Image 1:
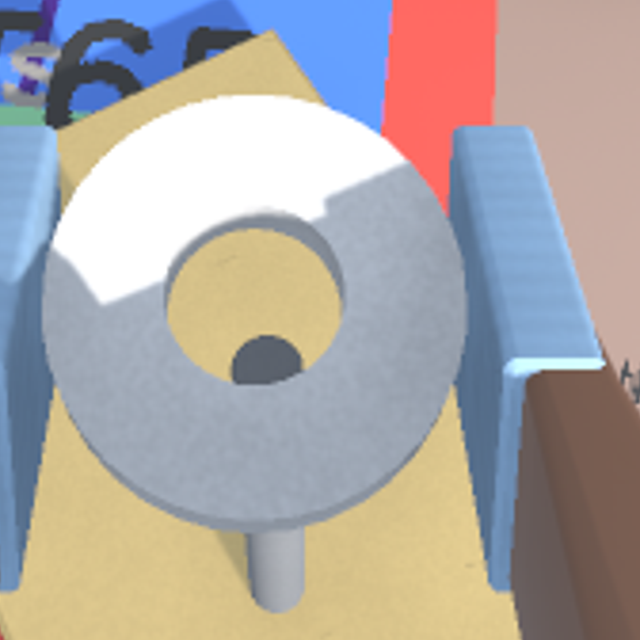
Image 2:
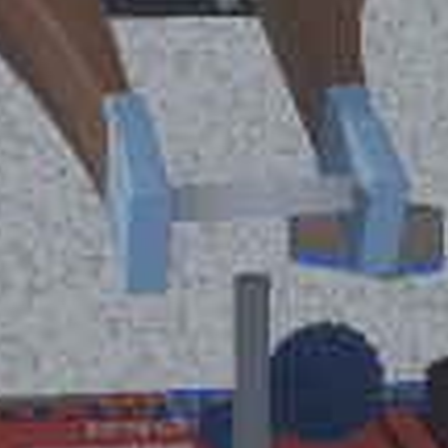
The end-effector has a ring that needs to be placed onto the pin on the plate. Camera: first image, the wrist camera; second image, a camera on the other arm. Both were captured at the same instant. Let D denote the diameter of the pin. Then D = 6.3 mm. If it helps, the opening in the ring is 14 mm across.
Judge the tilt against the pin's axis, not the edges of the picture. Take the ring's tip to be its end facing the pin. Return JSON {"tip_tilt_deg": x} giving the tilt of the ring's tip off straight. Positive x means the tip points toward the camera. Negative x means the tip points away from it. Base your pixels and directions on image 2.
{"tip_tilt_deg": 10}

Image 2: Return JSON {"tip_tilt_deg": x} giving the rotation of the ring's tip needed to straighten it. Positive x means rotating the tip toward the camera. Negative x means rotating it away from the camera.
{"tip_tilt_deg": -10}

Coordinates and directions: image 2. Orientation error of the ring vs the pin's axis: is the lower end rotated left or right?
right

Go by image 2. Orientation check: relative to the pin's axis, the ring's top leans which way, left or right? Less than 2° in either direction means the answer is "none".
left

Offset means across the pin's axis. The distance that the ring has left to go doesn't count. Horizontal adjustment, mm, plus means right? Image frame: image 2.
-1 mm

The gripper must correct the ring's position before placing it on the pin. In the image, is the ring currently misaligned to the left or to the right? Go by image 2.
To the right
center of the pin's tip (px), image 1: x=267, y=367
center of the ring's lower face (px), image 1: x=254, y=313
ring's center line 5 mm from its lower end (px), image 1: x=254, y=295
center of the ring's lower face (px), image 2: x=257, y=217
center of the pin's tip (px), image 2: x=252, y=276
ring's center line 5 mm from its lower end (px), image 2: x=255, y=187
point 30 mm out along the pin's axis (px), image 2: x=252, y=98
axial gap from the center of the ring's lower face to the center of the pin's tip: 10 mm
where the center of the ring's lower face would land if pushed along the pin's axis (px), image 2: x=256, y=276
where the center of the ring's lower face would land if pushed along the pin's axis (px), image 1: x=257, y=367

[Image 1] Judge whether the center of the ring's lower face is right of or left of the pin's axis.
left
